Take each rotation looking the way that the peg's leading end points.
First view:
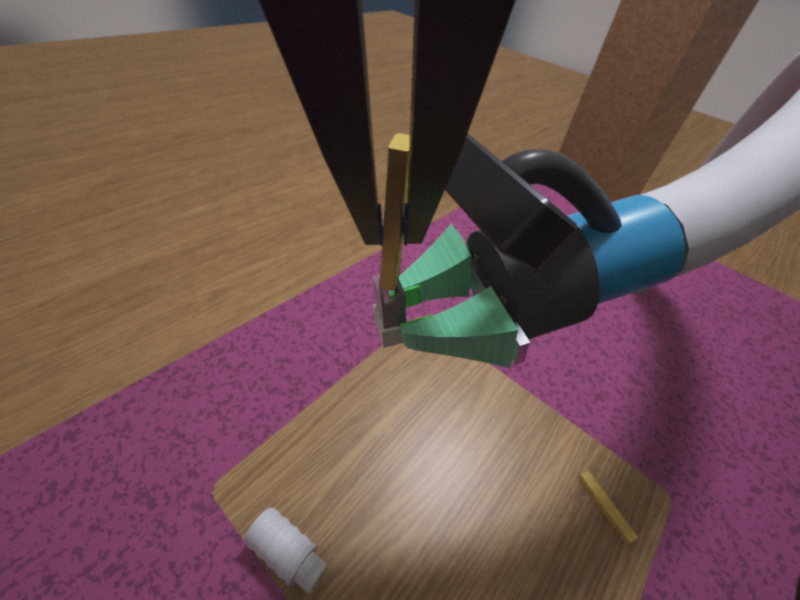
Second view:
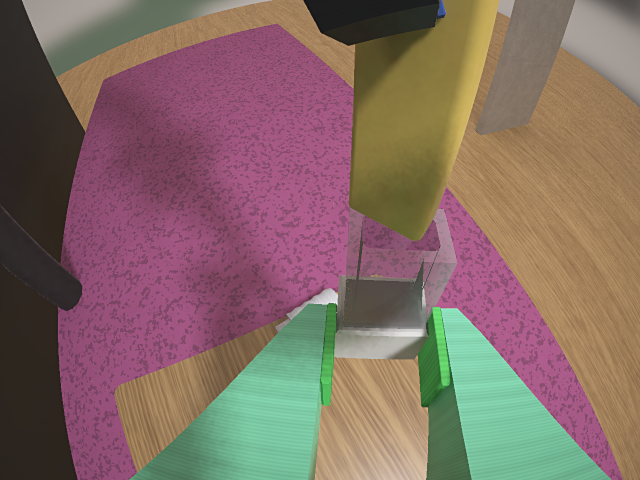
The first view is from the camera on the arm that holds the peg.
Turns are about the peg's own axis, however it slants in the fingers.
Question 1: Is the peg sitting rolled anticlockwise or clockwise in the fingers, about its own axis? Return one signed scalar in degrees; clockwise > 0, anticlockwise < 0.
+16

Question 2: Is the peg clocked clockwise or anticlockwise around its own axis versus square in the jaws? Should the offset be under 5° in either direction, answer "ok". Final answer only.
clockwise
